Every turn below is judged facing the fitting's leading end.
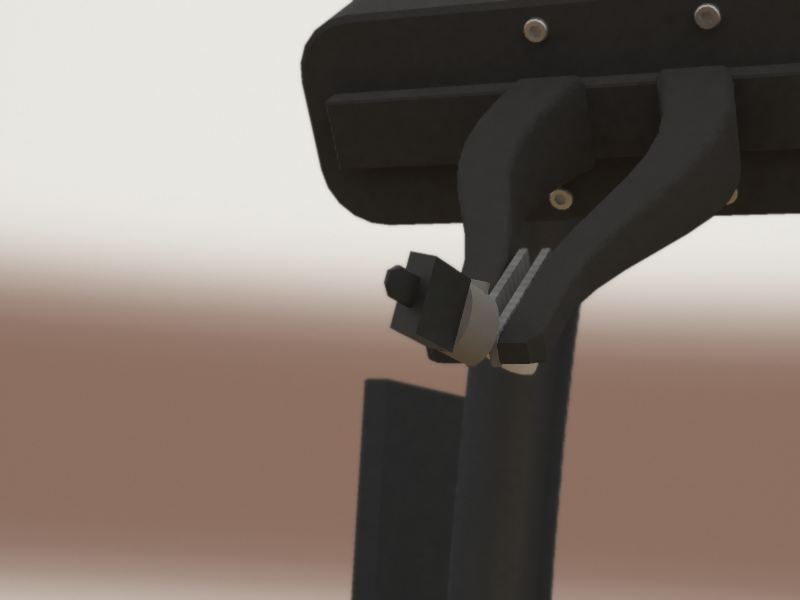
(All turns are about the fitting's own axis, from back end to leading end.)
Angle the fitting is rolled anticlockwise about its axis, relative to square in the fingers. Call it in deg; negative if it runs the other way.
-11
